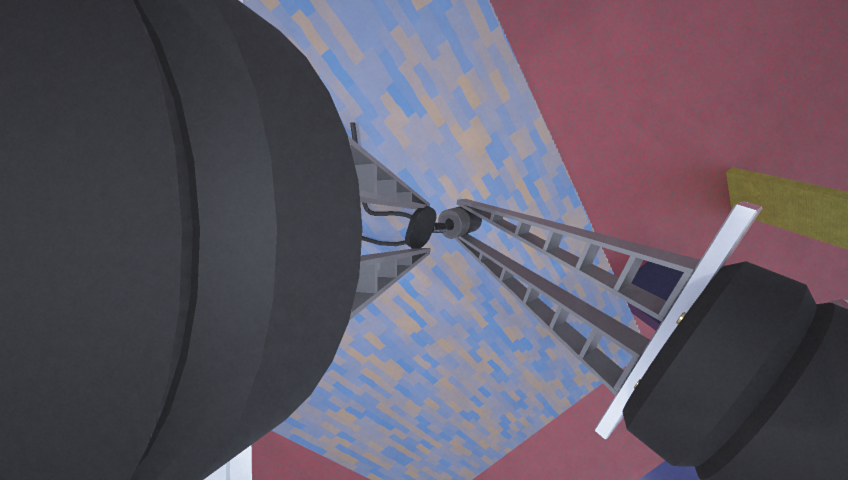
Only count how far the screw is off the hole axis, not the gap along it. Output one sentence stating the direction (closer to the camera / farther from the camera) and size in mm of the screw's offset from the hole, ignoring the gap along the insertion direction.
The screw is 3.6 mm closer to the camera.

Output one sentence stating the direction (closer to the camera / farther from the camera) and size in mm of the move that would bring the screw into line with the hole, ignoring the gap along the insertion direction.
Move it 3.6 mm farther from the camera.

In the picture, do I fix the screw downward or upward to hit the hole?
Fix it upward in the picture.

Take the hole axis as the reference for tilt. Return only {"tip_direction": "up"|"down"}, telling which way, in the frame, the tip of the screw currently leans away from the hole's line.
{"tip_direction": "down"}

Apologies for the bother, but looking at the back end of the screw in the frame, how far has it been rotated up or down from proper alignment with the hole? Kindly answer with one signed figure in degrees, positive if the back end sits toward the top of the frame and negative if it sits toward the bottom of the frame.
+10°

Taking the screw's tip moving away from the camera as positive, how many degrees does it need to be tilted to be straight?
-5°
